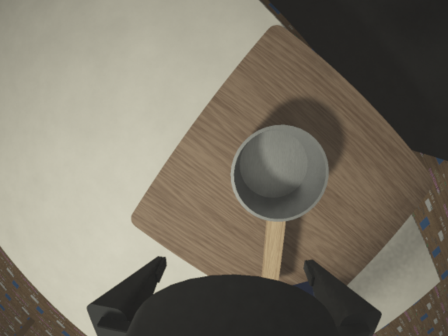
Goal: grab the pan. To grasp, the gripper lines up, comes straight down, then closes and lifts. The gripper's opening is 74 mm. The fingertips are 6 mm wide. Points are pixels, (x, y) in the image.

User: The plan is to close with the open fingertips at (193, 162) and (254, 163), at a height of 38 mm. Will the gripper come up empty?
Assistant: No.
